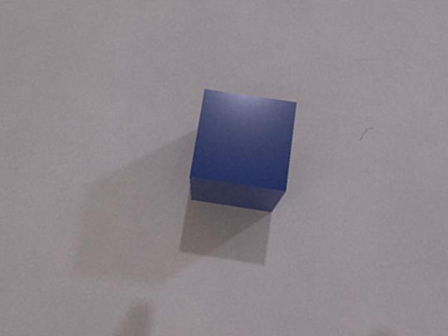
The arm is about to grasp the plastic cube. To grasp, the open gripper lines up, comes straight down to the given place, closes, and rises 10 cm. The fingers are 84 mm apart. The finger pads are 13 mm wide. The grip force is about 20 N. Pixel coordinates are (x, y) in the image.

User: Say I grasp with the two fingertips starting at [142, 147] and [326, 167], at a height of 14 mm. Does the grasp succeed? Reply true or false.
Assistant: true
